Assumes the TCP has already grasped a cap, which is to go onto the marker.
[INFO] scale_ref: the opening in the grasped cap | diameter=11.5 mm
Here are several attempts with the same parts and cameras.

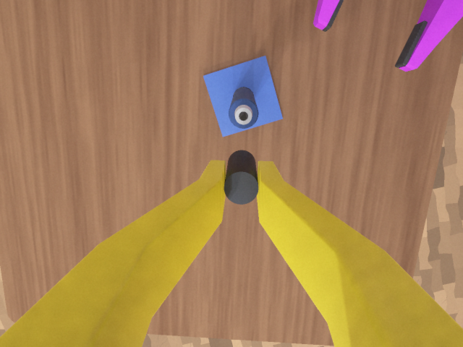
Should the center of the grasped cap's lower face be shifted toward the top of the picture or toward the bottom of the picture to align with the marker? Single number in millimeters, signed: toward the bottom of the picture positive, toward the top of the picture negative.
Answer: -22.8
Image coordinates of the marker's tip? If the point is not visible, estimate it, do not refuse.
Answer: (243, 117)
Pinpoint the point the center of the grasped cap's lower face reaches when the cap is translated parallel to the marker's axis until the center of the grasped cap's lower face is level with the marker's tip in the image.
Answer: (241, 159)

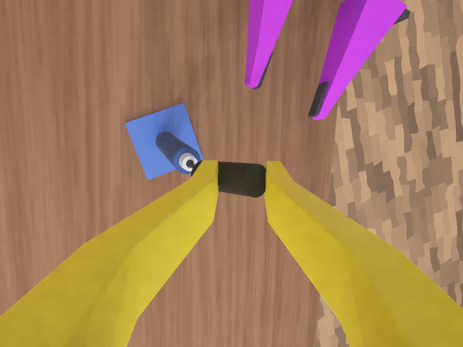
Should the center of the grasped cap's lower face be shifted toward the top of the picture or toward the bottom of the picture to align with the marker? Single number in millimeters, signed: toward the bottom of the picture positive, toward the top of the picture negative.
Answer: 0.3
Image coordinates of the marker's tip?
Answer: (192, 165)
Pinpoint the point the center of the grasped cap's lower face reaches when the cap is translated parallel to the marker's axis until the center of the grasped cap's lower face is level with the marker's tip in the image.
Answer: (192, 165)

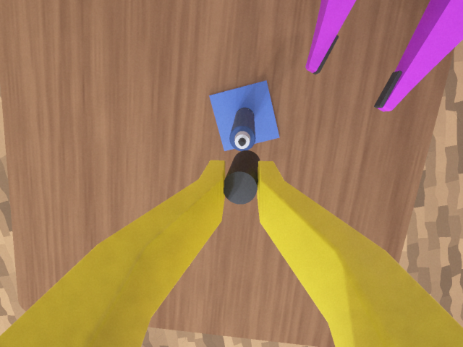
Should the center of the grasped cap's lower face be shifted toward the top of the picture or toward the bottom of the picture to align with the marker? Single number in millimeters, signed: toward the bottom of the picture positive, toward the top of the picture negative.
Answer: -3.1
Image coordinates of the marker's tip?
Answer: (241, 143)
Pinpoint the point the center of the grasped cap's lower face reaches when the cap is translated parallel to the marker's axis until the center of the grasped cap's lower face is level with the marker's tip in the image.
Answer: (247, 149)

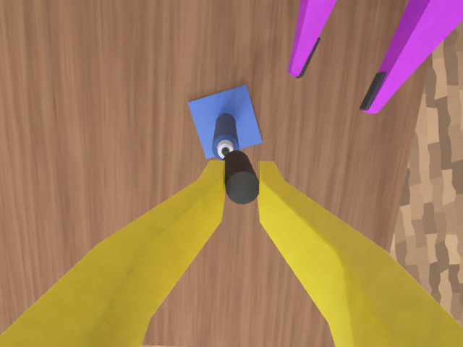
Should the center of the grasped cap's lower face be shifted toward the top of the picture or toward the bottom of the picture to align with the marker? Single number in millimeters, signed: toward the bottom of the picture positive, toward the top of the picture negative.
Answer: 0.0
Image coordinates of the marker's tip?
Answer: (225, 153)
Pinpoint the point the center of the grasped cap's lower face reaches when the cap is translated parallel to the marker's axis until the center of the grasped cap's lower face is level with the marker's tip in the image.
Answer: (234, 153)

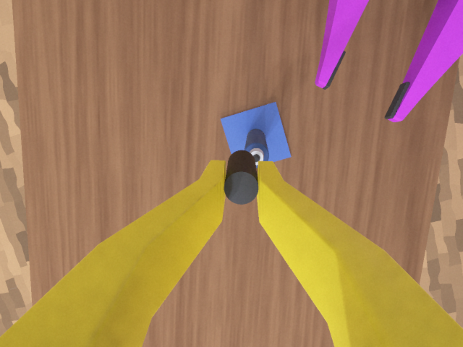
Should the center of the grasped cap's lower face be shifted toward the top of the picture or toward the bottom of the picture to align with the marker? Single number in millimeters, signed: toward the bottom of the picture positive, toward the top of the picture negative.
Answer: 4.3
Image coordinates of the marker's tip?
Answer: (256, 159)
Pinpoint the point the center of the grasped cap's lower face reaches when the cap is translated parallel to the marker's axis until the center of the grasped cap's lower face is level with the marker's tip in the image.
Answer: (243, 152)
